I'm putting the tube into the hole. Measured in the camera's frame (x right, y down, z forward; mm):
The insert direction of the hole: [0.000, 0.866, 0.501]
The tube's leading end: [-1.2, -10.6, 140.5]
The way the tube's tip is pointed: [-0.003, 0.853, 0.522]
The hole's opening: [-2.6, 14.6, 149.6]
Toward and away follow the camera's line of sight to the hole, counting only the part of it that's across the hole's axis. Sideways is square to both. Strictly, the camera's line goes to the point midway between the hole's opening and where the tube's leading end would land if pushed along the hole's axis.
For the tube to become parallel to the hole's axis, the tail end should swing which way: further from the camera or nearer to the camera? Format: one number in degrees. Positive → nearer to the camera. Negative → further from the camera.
-1

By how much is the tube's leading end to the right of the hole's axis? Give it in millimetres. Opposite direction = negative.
1

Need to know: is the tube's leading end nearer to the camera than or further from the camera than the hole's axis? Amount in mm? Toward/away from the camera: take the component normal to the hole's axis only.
further, 5 mm
